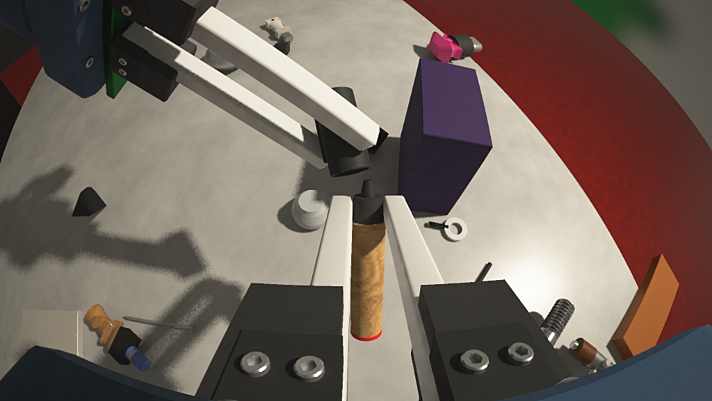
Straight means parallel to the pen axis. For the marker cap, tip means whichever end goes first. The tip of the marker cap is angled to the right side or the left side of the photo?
It is angled to the right side.
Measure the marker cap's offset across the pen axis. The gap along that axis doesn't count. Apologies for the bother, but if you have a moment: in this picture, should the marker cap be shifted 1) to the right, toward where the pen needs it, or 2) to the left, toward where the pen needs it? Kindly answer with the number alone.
1
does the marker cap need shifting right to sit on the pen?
yes
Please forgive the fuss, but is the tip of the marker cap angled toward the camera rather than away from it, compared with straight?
Yes
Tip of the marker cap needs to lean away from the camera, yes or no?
Yes
